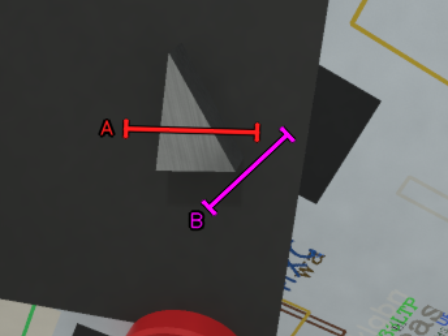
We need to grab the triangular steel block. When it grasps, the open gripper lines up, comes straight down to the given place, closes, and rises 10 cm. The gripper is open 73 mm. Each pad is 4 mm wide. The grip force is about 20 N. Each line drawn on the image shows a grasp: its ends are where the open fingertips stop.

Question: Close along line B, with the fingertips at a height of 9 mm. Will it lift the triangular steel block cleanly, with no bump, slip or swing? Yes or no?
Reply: No
